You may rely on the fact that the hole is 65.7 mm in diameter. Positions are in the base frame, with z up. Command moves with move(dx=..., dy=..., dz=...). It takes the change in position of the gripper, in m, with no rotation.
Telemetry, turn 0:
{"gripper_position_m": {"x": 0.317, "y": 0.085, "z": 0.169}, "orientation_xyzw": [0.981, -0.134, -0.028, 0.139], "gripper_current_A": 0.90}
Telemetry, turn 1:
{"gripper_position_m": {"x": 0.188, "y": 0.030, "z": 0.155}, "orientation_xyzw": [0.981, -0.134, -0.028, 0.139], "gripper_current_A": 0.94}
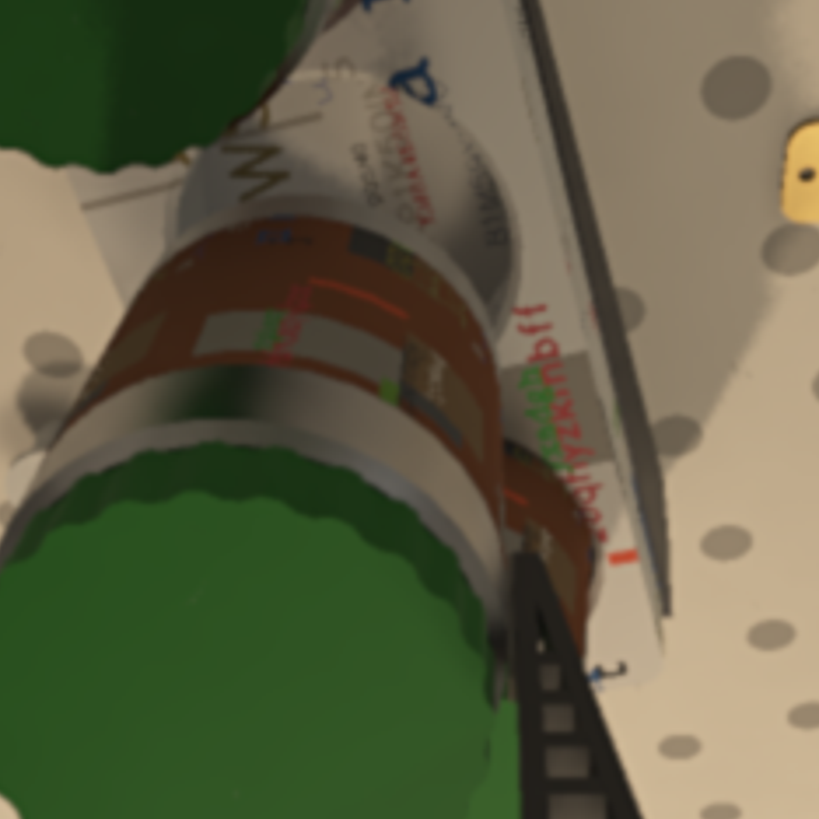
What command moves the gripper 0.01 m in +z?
move(dx=0.000, dy=0.000, dz=0.010)

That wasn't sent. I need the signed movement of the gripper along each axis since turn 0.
{"x": -0.129, "y": -0.055, "z": -0.014}
